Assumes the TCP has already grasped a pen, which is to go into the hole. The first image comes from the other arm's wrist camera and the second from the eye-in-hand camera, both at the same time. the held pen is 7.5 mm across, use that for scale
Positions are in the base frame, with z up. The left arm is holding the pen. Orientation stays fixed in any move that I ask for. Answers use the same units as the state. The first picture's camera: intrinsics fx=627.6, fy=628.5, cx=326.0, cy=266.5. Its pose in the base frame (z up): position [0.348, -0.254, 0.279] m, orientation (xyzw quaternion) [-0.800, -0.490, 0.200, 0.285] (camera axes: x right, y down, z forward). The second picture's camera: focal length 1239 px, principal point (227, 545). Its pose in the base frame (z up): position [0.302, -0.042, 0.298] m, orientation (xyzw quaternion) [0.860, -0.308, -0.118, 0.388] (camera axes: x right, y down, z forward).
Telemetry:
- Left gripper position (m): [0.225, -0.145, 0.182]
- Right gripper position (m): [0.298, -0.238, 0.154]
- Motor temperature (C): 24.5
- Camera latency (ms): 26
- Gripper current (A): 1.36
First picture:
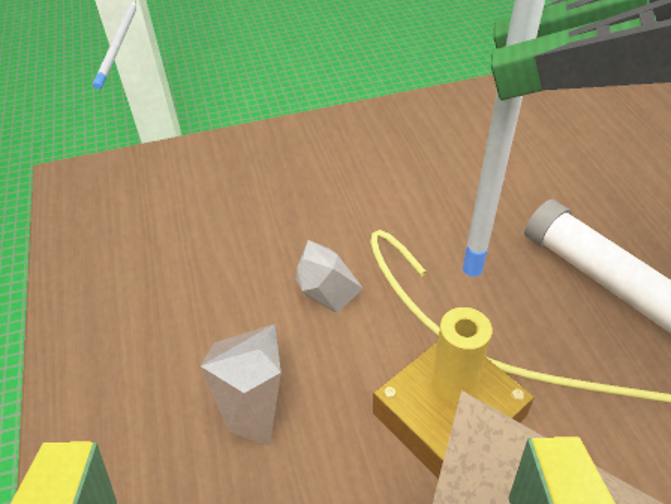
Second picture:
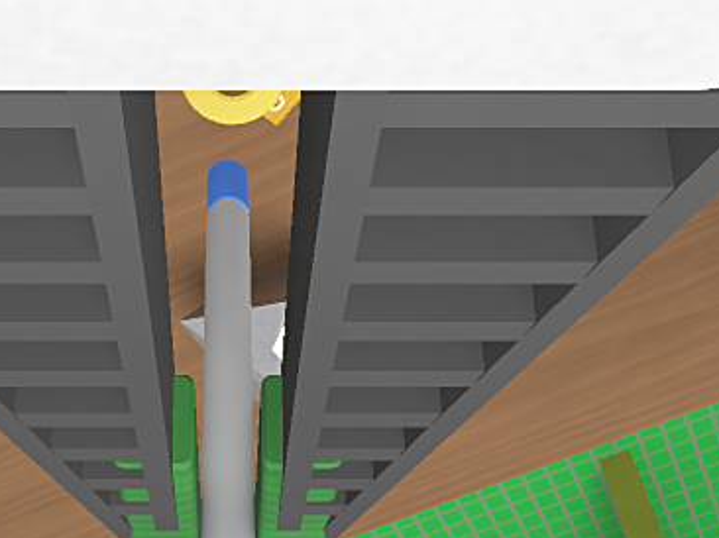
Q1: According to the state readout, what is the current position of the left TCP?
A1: [0.225, -0.145, 0.182]

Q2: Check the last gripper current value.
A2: 1.36 A

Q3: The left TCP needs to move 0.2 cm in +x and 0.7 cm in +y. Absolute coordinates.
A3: [0.227, -0.138, 0.182]
